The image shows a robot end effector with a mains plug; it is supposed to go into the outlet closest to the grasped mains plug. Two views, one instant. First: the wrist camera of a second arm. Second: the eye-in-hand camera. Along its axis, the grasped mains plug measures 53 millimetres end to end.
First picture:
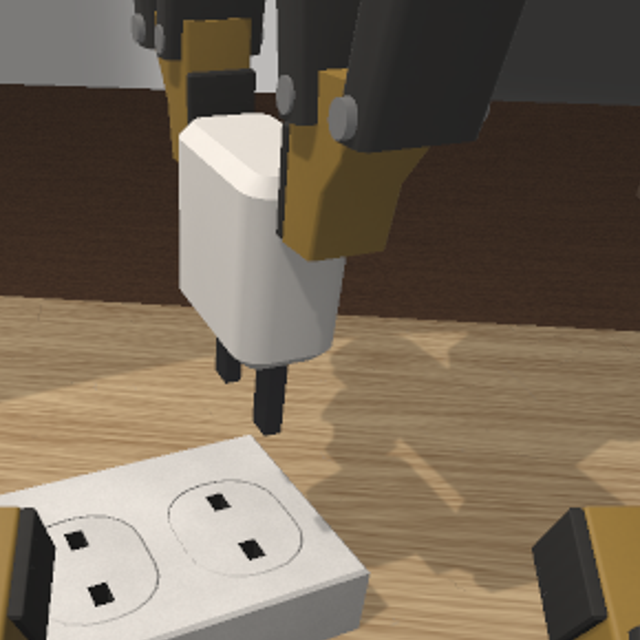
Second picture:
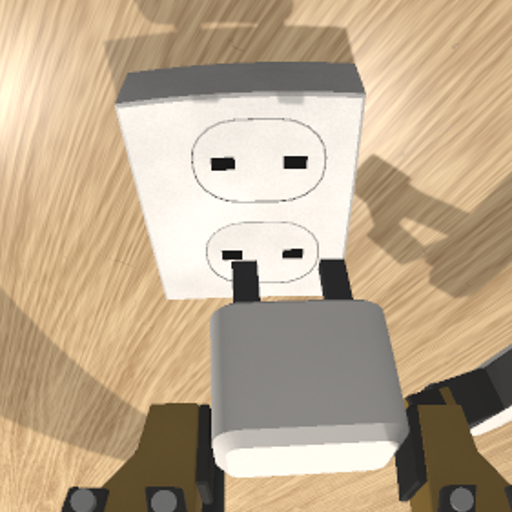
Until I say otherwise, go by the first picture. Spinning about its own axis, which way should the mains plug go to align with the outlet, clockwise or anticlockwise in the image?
It should go anticlockwise.
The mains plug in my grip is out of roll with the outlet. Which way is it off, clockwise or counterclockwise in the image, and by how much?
Clockwise, by 2.2°.
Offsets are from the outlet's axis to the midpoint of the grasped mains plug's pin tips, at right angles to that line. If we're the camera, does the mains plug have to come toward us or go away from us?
away from us
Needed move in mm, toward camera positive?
-6.9 mm
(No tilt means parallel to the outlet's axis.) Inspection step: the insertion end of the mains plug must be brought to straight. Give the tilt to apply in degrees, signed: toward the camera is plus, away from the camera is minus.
2.9°
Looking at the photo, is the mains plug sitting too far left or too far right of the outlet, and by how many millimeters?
Too far right, 1.9 mm
